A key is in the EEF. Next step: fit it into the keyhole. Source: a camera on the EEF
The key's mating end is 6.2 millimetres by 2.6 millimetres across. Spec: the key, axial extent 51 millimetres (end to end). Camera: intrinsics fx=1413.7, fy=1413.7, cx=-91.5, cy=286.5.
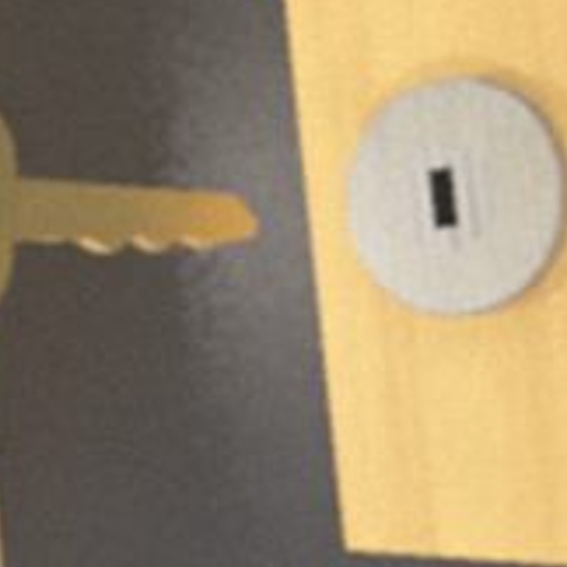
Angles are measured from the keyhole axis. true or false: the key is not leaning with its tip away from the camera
true

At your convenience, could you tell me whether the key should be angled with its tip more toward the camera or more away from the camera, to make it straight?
Away

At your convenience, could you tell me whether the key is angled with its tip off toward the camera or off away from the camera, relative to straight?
Toward

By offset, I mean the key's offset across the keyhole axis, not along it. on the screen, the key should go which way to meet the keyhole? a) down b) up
b

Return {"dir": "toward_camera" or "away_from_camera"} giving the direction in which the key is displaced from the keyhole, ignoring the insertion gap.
{"dir": "away_from_camera"}

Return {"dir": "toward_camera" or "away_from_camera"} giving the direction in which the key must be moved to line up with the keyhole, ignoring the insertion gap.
{"dir": "toward_camera"}

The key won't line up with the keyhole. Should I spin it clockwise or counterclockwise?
Spin it 7° counterclockwise.

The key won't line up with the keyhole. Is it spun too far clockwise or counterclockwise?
It's spun 7° too far clockwise.

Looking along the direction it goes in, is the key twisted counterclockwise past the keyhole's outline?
No.

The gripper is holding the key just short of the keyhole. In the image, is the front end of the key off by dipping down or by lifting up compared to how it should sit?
down
